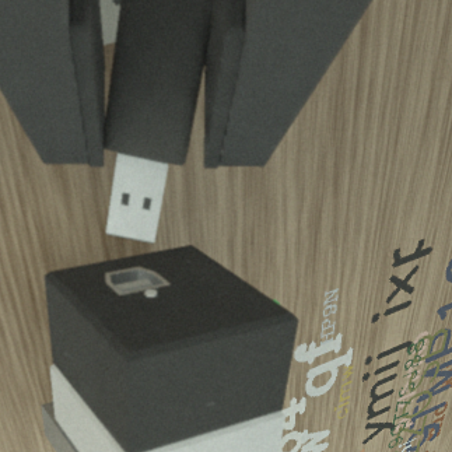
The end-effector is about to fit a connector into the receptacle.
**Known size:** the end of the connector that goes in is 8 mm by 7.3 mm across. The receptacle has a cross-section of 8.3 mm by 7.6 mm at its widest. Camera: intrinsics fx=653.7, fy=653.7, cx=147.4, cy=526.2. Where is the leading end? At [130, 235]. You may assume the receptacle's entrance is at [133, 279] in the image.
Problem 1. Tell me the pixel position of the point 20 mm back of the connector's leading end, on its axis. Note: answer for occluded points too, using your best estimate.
[152, 97]
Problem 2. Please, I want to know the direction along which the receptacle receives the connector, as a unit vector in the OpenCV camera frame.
[-0.01, 0.72, 0.69]
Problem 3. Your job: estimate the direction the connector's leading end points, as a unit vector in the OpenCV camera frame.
[-0.19, 0.83, 0.53]
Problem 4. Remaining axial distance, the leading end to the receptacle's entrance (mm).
7.5 mm
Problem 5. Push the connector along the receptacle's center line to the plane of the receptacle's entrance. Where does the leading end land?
[130, 278]
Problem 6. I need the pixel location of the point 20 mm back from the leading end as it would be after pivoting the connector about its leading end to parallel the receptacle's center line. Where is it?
[129, 96]
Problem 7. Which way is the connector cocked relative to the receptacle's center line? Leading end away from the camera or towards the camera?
towards
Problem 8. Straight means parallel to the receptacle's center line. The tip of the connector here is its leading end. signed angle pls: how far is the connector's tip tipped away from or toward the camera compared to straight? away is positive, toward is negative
-11.1°
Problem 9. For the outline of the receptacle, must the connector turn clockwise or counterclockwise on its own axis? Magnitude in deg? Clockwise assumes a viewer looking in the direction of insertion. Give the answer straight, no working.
27.5 degrees counterclockwise
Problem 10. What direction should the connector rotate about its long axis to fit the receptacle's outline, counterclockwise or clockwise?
counterclockwise
